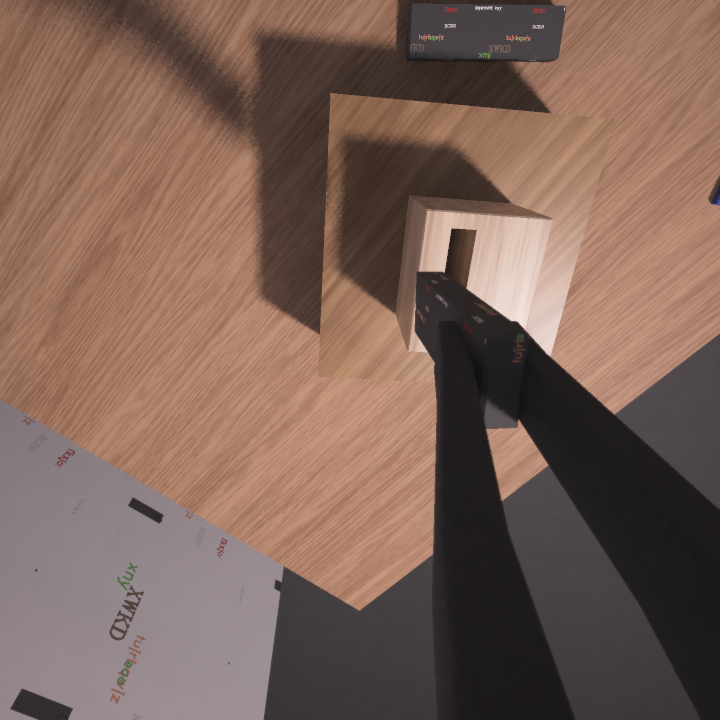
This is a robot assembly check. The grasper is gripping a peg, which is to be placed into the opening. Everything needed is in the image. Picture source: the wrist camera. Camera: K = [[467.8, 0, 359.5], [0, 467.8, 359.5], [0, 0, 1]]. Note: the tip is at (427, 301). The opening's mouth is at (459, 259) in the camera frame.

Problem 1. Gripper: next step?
Swing the peg's back end 2 degrees left and 4 degrees down in the image, pivoting on its tip. Turn it 4 degrees clockwise, as seen from its back end. Move the peg 17.2 mm right and 14.6 mm up in the image. Then push it straight in.
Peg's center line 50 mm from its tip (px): (458, 335)
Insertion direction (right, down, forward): [-0.04, -0.43, 0.90]
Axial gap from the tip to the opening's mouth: 18.1 mm
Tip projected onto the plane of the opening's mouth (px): (421, 289)
